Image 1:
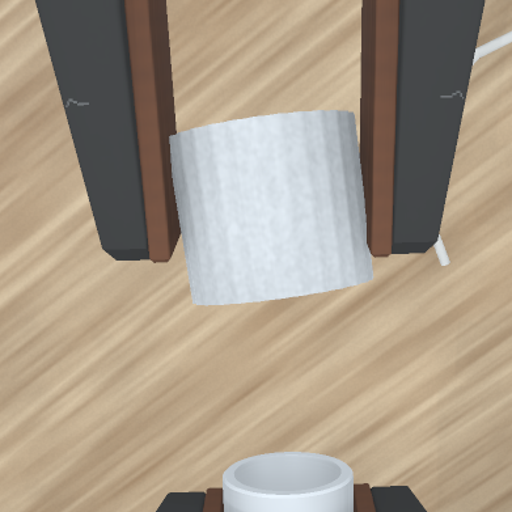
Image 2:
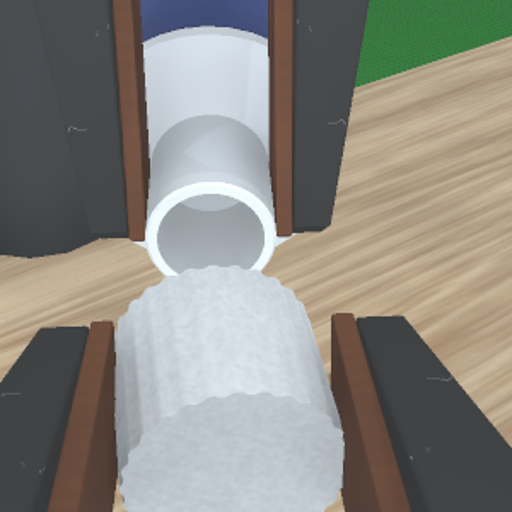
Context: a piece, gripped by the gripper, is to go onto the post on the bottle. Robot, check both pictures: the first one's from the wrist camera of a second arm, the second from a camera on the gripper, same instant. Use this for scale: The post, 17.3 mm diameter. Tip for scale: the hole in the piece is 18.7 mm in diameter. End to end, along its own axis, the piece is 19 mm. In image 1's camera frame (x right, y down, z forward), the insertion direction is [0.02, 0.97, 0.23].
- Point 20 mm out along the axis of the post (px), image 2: [212, 335]

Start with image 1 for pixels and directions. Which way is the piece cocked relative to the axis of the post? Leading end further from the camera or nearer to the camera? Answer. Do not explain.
Nearer

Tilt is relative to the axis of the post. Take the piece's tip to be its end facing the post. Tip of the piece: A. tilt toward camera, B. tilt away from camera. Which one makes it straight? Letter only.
B
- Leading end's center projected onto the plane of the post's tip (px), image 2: [210, 225]
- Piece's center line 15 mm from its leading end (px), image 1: [265, 164]
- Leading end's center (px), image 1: [283, 289]
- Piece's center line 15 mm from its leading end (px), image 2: [230, 445]
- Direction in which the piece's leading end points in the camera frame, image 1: [0.13, 0.97, 0.20]
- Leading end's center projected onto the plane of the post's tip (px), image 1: [288, 477]

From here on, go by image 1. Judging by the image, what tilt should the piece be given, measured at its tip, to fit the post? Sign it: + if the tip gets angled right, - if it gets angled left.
-6.4°

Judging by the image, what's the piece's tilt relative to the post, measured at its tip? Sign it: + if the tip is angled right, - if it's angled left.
6.4°

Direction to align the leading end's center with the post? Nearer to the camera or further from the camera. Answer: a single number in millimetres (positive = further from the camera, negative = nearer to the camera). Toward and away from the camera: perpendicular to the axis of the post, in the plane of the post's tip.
2.2

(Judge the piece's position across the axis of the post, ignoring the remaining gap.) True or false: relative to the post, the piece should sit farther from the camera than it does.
True
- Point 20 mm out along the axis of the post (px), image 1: [283, 321]
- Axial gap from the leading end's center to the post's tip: 24.3 mm
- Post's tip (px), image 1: [287, 471]
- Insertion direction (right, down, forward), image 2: [-0.04, -0.52, 0.85]
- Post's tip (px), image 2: [211, 239]
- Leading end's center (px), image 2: [212, 345]

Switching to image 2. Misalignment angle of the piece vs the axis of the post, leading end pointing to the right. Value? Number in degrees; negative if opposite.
-6.5

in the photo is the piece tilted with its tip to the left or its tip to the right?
left
